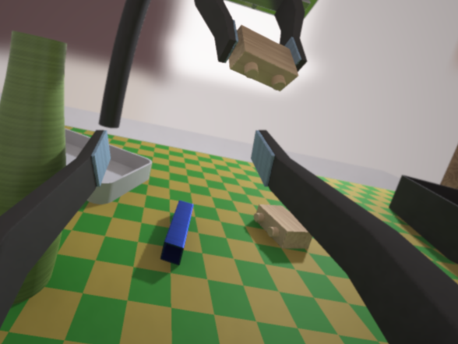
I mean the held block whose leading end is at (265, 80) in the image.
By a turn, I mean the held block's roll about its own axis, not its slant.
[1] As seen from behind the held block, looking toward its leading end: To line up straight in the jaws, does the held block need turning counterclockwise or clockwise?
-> Clockwise

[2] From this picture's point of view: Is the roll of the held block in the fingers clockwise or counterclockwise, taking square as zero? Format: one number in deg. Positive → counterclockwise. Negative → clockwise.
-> -9

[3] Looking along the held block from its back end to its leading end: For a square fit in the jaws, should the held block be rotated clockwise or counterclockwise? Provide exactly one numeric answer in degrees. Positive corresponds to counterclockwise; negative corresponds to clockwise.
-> -9

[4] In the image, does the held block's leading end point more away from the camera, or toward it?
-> Toward
